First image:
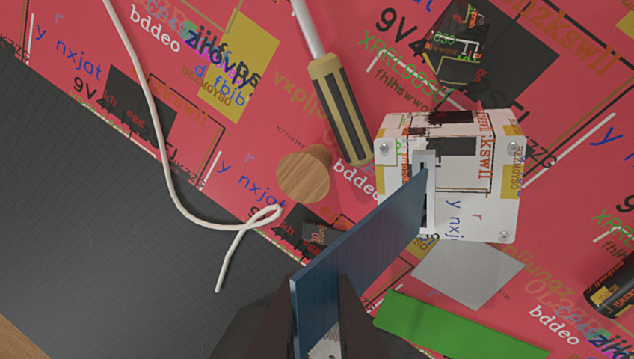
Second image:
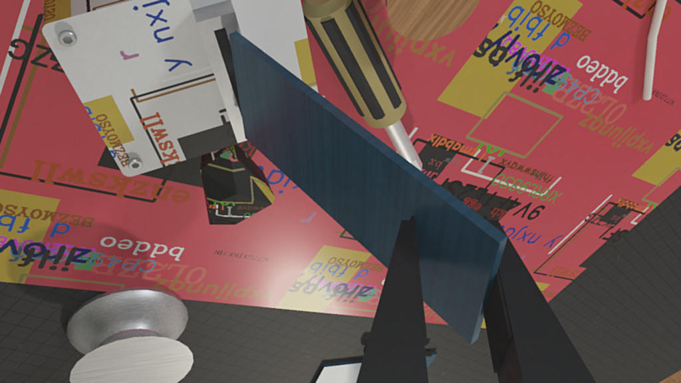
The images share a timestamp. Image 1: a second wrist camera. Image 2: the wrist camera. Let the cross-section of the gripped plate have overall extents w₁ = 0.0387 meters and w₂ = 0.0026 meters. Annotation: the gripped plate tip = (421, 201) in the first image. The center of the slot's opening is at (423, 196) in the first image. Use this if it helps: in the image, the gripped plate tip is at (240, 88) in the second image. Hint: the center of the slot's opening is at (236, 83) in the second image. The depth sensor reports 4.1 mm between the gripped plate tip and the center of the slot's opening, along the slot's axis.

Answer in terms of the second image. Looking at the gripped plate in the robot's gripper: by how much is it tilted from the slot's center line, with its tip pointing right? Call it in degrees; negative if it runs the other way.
-22
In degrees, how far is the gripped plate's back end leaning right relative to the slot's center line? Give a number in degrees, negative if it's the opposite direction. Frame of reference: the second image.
22
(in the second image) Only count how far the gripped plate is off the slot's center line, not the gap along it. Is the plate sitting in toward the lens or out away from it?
in
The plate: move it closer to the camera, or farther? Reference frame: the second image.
Farther
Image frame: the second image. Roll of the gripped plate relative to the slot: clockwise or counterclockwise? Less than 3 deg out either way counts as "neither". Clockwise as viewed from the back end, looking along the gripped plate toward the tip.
clockwise
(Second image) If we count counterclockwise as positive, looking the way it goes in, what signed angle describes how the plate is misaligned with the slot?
-7°
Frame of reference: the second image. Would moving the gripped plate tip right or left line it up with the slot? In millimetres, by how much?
1 mm left
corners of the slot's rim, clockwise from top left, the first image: (420, 162), (426, 162), (427, 228), (420, 227)
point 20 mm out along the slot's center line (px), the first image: (421, 216)
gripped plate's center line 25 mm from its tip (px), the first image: (398, 223)
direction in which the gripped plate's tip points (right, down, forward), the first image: [0.63, -0.38, 0.68]
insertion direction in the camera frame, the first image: [0.30, -0.45, 0.84]
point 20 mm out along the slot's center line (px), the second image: (249, 123)
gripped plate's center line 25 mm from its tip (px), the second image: (289, 128)
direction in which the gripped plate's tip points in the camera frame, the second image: [-0.64, -0.55, 0.54]
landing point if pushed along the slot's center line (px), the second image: (238, 80)
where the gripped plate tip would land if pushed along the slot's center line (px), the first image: (422, 197)
